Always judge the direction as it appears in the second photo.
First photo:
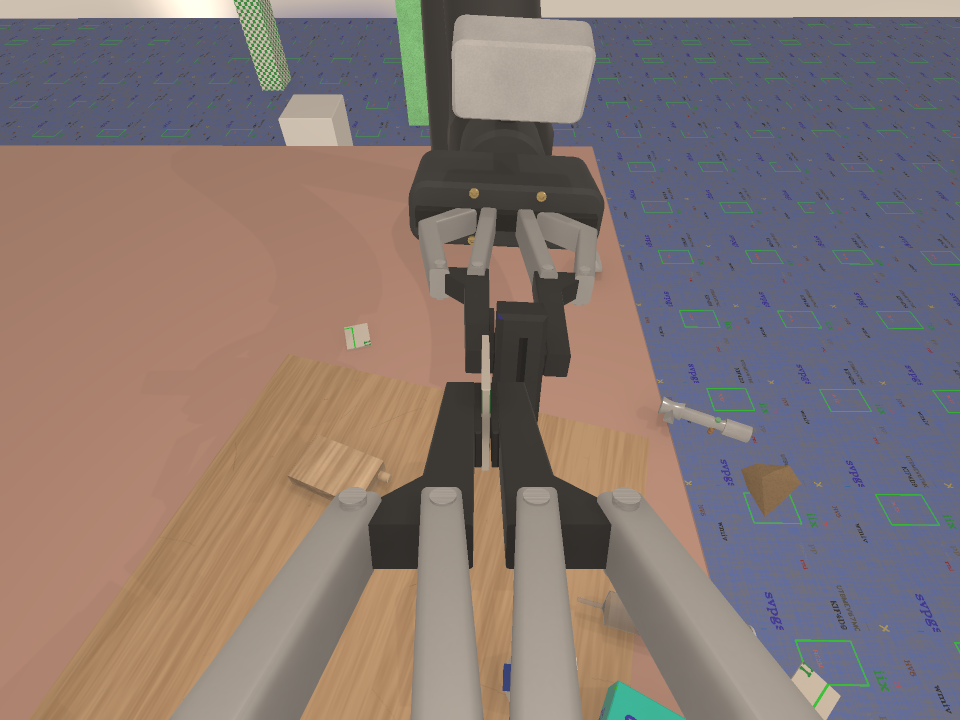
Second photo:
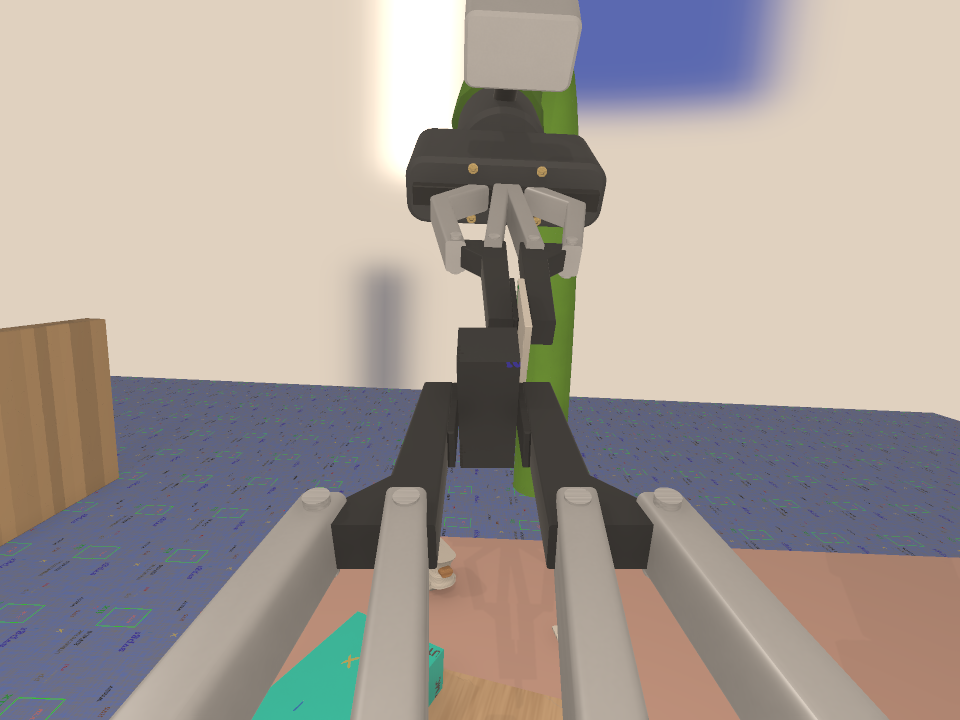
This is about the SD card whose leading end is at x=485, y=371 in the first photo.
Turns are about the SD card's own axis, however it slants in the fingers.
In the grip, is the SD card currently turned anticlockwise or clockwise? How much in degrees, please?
0°
